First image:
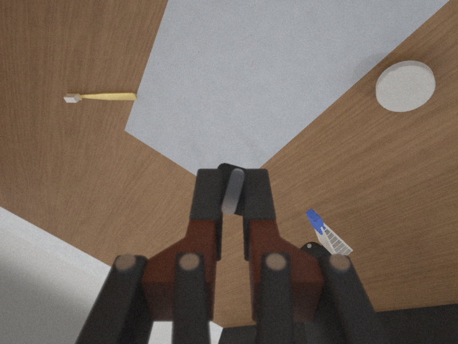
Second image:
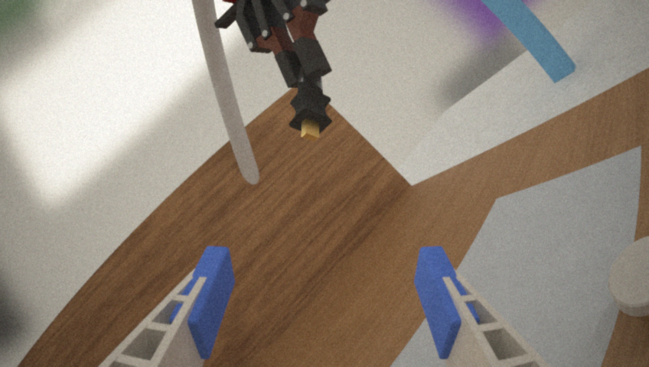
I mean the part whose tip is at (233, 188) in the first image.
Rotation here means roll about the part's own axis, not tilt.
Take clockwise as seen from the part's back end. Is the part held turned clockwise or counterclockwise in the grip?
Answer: Clockwise

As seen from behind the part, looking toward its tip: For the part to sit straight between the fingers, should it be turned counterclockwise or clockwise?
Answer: Counterclockwise

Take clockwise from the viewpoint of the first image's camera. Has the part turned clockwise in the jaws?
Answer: Yes

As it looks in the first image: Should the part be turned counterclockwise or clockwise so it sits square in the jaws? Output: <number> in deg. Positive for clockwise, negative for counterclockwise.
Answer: -16
